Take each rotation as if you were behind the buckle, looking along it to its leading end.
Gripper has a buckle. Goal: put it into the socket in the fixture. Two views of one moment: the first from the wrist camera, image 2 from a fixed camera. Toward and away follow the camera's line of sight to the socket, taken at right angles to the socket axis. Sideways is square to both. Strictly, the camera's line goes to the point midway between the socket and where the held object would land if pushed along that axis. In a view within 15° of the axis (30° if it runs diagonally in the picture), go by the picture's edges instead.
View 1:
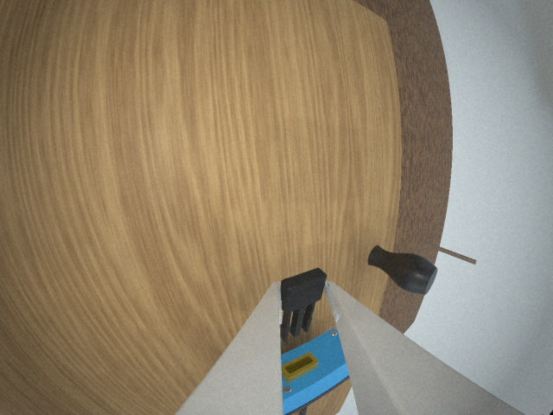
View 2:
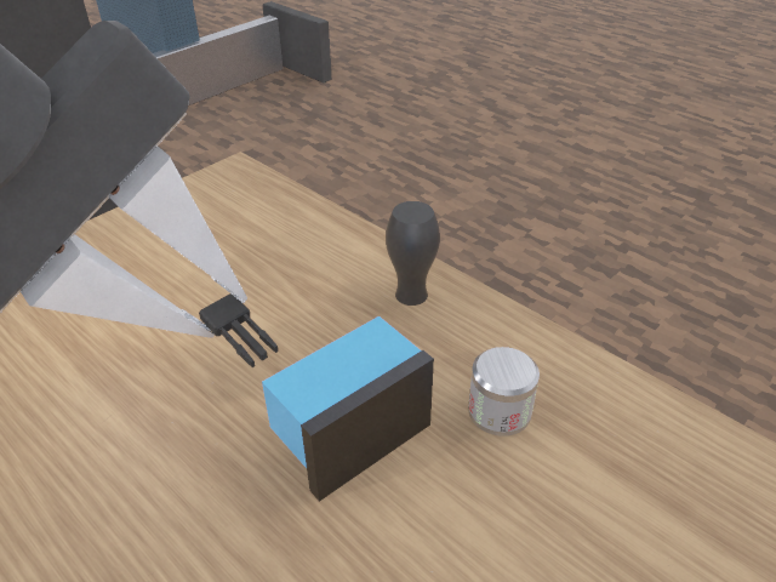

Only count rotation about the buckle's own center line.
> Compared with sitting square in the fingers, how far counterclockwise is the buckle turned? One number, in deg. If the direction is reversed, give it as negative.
28
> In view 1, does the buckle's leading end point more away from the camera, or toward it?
away
